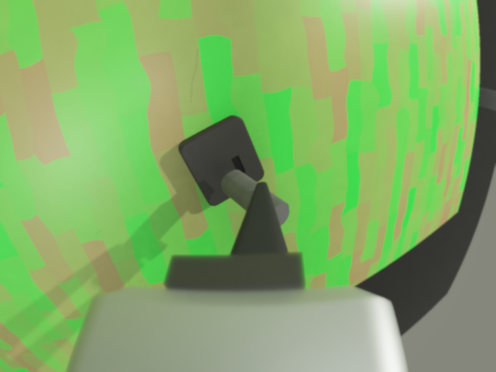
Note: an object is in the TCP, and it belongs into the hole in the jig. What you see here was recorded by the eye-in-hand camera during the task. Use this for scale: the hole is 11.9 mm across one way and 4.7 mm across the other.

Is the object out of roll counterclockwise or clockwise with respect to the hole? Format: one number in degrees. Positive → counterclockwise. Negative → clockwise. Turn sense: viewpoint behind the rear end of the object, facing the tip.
-6

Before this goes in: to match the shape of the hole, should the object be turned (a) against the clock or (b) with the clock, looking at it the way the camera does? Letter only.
a
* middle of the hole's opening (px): (238, 165)
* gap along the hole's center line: 6.1 mm

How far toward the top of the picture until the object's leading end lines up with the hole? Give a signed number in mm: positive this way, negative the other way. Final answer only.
3.7

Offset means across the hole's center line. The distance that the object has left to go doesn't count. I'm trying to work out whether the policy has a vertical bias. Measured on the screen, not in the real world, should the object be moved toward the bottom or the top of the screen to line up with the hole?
Top
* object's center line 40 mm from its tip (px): (276, 215)
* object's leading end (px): (226, 177)

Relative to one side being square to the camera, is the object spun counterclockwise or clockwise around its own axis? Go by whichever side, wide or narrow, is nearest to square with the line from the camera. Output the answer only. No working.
clockwise

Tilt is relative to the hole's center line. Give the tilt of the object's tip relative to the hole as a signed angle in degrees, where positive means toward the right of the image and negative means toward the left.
-14°

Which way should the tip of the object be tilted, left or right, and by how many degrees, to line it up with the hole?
Right, 14 degrees
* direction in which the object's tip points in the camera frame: [-0.60, -0.43, 0.68]
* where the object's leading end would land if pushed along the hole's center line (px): (223, 174)

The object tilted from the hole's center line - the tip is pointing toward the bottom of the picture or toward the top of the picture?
up

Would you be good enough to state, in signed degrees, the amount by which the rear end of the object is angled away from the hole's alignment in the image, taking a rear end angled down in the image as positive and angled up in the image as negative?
+7°
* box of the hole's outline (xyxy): [231, 154, 246, 176]

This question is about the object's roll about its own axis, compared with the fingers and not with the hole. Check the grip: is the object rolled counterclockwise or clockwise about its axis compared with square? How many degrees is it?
counterclockwise, 4°
